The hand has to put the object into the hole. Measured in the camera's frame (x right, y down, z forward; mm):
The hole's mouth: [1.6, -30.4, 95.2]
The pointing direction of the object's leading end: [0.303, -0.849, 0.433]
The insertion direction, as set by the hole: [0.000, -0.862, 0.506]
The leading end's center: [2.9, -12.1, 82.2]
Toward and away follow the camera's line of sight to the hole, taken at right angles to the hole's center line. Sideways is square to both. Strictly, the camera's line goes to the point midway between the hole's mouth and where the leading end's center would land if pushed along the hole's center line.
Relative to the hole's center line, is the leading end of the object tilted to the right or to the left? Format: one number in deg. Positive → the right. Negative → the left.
17.8
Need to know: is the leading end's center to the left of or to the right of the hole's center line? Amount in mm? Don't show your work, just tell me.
1.3 mm right
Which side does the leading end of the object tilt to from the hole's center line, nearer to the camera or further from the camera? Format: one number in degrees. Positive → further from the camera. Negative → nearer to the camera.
-2.7
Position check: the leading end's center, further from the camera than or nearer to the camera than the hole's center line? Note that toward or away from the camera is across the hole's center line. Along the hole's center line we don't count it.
nearer
